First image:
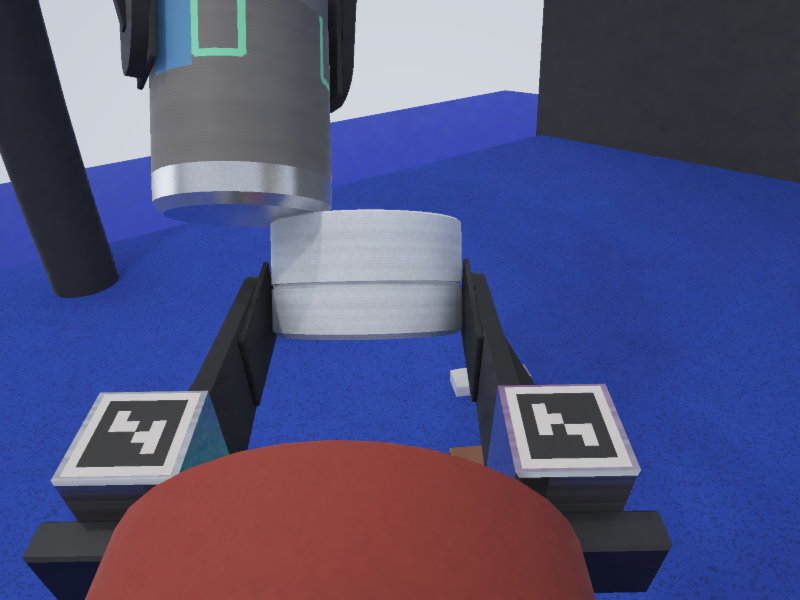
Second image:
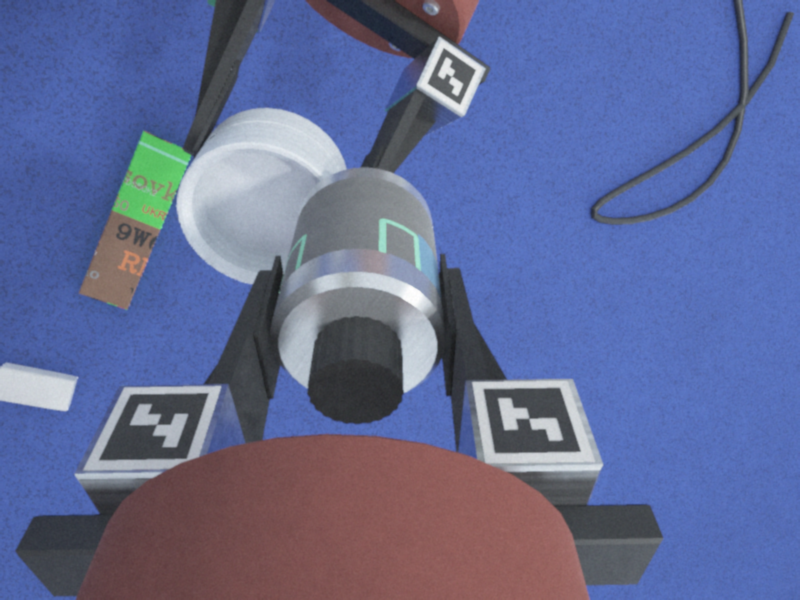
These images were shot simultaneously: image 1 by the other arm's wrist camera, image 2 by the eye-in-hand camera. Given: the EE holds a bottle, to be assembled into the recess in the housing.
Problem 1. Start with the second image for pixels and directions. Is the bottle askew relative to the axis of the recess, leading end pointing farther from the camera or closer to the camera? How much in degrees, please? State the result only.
0°
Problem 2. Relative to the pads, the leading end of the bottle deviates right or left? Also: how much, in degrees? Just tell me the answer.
0°
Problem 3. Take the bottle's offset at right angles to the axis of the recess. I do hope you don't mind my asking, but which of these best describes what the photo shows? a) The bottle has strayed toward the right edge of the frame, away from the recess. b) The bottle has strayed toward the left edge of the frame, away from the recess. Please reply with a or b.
a
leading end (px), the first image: (245, 217)
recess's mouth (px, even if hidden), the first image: (366, 224)
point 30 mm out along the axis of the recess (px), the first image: (364, 98)
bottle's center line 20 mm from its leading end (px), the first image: (243, 123)
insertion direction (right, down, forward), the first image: [0.02, 1.00, 0.01]
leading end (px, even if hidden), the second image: (365, 226)
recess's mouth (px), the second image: (261, 221)
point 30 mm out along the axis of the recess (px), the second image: (238, 287)
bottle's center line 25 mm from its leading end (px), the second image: (362, 279)
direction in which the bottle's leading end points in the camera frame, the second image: [-0.02, -0.62, 0.78]
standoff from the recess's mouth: 0.1 mm
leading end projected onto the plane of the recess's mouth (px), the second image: (365, 225)
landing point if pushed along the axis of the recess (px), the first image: (245, 217)
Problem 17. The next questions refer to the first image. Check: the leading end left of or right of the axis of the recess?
left
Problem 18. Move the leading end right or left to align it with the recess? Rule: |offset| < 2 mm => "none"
right
